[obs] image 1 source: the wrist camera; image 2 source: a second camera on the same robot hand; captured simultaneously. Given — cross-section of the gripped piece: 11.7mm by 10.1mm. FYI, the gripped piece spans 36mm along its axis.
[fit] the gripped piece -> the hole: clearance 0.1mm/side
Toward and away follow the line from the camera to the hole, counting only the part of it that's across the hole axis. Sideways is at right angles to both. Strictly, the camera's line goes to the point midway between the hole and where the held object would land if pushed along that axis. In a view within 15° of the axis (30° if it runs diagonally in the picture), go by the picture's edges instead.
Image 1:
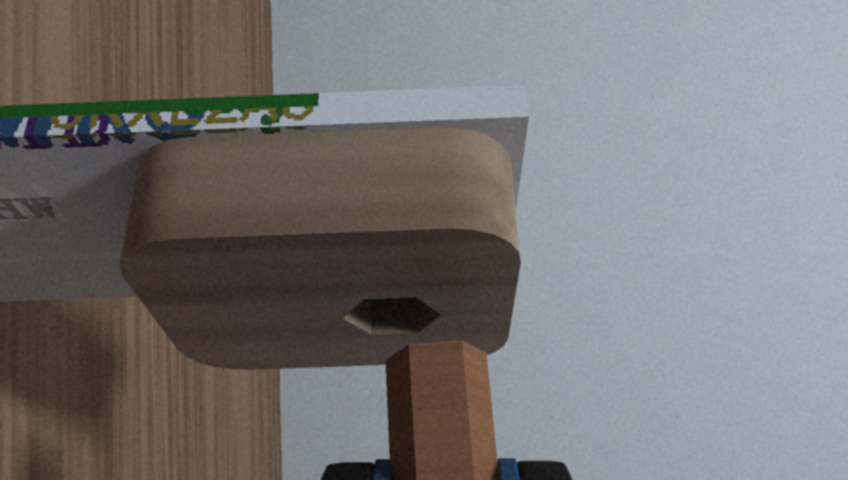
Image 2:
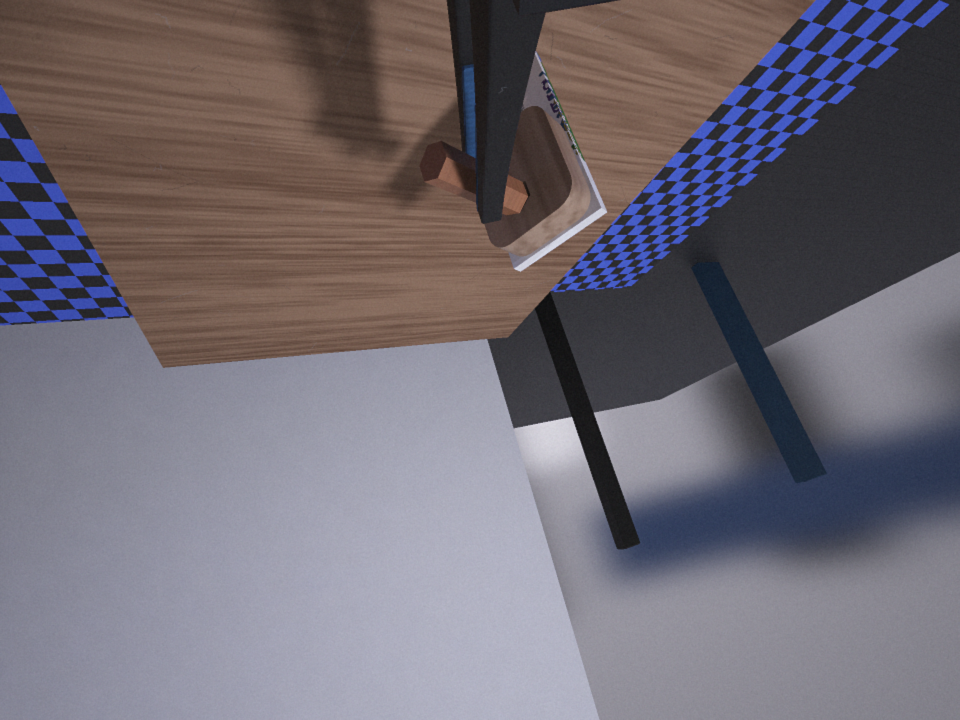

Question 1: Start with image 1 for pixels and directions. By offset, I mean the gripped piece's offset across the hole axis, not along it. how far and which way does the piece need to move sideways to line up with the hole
5.0 mm left
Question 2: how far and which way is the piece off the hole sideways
5.0 mm right
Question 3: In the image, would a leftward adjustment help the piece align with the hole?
Yes
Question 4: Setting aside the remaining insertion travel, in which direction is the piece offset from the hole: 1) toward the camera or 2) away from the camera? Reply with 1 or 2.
1
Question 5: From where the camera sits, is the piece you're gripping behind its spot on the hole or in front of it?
In front
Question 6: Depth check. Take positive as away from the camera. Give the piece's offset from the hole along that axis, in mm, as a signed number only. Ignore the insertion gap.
-2.1
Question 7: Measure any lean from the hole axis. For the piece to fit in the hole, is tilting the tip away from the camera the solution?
Yes
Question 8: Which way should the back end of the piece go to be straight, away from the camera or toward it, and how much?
Toward the camera, 3 degrees.
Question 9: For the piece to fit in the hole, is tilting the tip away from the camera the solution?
Yes
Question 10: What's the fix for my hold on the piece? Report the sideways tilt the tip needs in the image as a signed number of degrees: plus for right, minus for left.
2°
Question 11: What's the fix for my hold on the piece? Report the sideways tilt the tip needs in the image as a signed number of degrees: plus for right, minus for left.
2°
